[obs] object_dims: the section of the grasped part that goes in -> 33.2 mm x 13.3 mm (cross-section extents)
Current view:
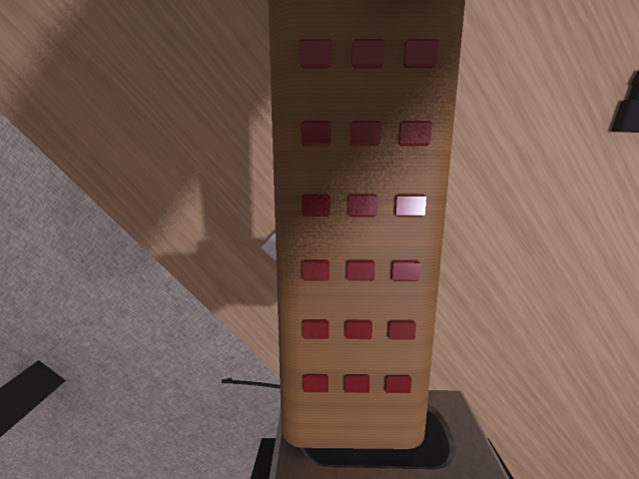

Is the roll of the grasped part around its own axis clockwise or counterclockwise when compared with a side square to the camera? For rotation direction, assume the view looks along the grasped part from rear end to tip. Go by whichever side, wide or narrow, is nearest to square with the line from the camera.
counterclockwise
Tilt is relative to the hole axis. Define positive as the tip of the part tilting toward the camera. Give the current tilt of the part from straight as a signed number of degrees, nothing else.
9
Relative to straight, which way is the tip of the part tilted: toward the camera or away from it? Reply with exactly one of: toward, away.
toward
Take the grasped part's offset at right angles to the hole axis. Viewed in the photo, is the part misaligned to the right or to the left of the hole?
Left
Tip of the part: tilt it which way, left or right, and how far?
2° to the left
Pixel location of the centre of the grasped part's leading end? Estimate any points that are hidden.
(351, 425)
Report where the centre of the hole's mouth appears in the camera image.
(374, 429)
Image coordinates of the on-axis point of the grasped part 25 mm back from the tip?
(354, 329)
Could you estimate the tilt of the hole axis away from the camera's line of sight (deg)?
36
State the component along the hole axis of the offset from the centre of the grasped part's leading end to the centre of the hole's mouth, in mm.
1.1
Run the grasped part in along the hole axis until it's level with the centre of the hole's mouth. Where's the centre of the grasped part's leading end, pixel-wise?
(351, 428)
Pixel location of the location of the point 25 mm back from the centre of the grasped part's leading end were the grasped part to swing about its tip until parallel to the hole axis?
(356, 341)
